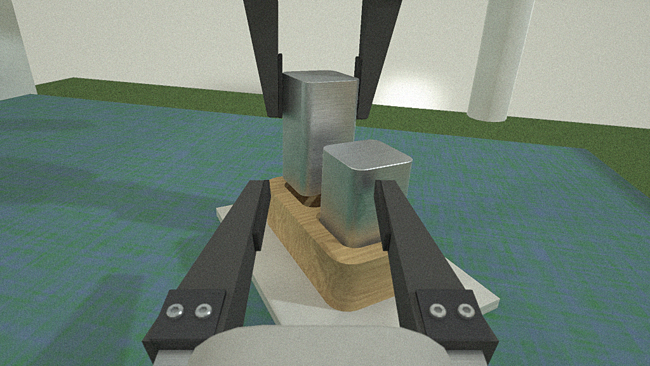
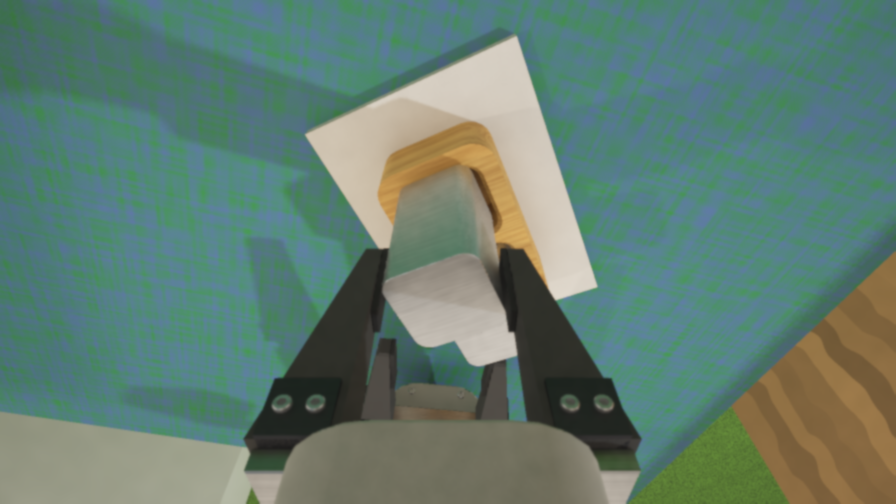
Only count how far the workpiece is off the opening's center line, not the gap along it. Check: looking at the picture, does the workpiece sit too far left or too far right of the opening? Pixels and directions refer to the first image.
Too far left

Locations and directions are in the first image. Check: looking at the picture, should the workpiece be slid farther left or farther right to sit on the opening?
Farther right

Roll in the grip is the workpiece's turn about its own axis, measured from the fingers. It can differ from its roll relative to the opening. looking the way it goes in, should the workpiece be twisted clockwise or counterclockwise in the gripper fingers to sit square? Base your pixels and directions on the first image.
clockwise

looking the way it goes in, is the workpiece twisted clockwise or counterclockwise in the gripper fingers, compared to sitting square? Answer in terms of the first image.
counterclockwise

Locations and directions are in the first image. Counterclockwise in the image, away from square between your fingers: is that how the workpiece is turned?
Yes

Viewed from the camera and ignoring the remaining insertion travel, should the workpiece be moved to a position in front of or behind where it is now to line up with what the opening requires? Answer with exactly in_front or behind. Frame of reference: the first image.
in_front
